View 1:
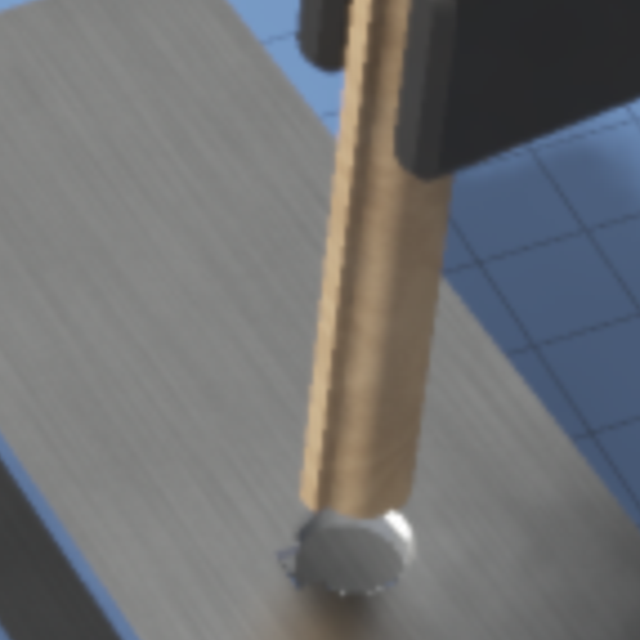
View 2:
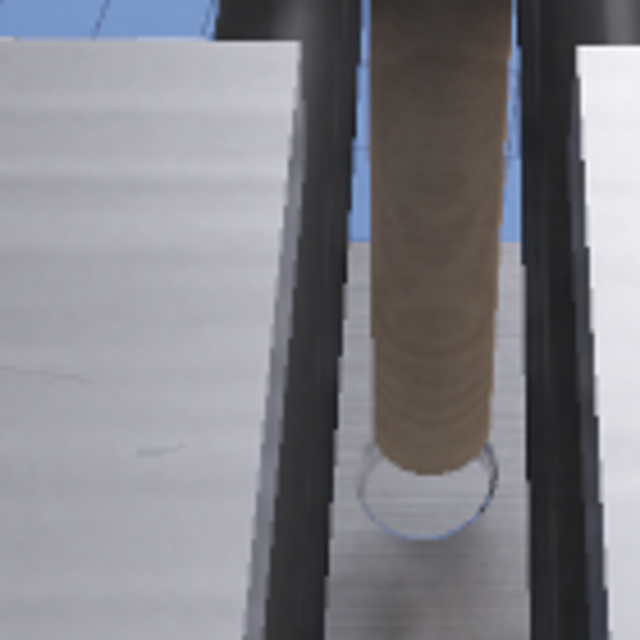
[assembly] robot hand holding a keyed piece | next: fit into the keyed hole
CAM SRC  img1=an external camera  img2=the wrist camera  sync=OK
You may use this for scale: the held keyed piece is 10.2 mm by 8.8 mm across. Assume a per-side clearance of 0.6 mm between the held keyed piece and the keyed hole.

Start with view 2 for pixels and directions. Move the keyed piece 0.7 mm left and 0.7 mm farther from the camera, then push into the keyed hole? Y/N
No. Tilt the keyed piece's back end 3° left, pivoting on its tip. Then make that move, and slide it straight in.
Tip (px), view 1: (362, 482)
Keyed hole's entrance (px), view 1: (352, 545)
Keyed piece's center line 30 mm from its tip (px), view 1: (392, 240)
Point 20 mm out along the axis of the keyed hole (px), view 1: (375, 400)
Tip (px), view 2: (431, 422)
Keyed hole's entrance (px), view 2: (426, 474)
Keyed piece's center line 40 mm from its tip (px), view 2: (439, 51)
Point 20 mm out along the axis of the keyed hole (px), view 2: (415, 315)
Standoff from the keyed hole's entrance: 7.8 mm
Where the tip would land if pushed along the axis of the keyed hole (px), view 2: (435, 481)
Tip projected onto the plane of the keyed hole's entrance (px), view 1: (354, 537)

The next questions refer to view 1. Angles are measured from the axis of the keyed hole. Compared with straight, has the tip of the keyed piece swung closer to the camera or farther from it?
closer

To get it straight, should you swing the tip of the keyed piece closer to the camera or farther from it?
farther
